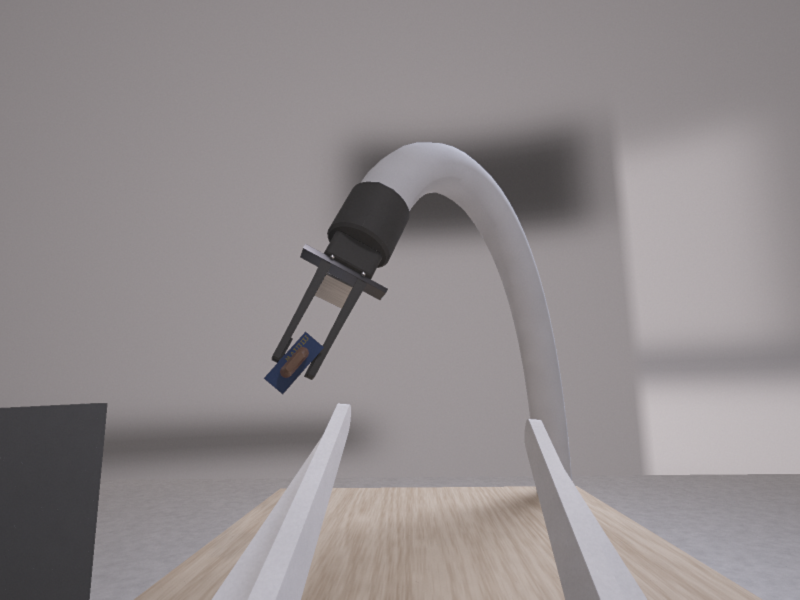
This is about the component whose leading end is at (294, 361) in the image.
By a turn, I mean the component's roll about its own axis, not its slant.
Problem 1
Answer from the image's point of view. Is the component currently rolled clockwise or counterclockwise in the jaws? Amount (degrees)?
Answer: 13.2° clockwise
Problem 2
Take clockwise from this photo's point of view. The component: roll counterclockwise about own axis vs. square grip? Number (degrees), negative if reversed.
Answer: -13.2
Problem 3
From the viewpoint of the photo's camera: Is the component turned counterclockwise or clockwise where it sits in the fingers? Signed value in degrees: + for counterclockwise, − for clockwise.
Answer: -13.2
